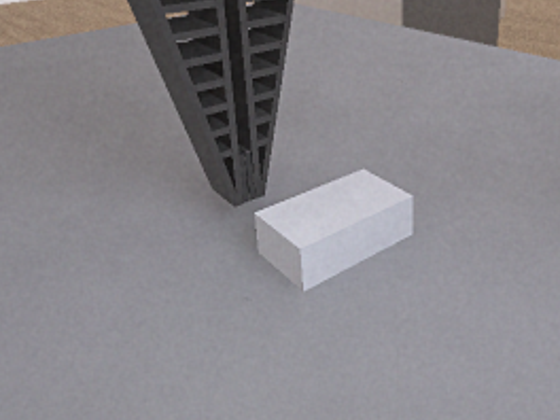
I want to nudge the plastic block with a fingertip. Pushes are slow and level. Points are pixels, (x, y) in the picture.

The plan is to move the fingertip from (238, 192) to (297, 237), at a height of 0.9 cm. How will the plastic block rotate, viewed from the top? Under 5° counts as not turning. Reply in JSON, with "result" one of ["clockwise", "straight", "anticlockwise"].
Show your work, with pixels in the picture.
In the picture, it goes mostly right.
The center of mass is at (336, 223).
The push's line passes below the center of mass.
Pushing right, below the center of mass, turns it counterclockwise.
Answer: {"result": "anticlockwise"}
